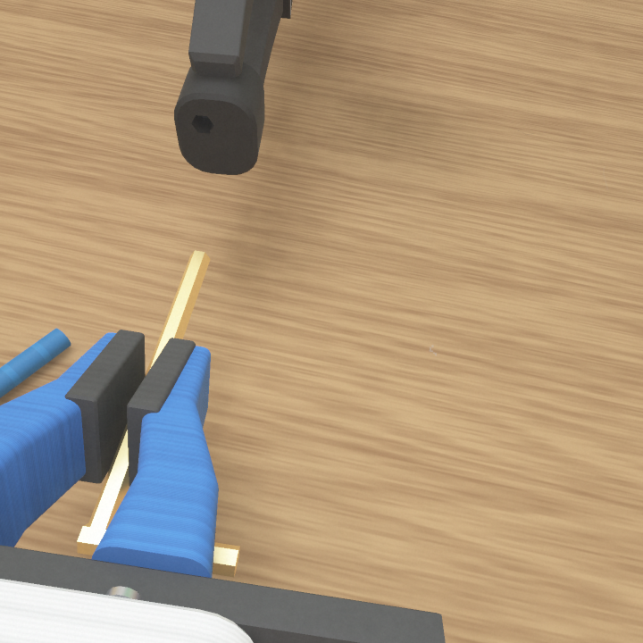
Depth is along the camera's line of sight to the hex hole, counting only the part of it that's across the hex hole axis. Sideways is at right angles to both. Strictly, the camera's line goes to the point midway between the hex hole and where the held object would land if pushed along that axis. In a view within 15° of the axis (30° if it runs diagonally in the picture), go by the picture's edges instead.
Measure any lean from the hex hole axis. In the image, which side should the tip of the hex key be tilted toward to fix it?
Left

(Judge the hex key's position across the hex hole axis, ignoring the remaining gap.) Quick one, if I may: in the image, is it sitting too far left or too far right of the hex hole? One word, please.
right

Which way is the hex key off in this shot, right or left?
It's off to the right.

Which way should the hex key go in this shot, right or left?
It should go left.

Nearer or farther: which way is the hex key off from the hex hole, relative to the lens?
Farther

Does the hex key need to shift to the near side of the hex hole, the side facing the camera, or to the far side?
near

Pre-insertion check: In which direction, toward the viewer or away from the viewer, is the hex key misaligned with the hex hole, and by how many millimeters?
Away from the viewer, 25.6 mm
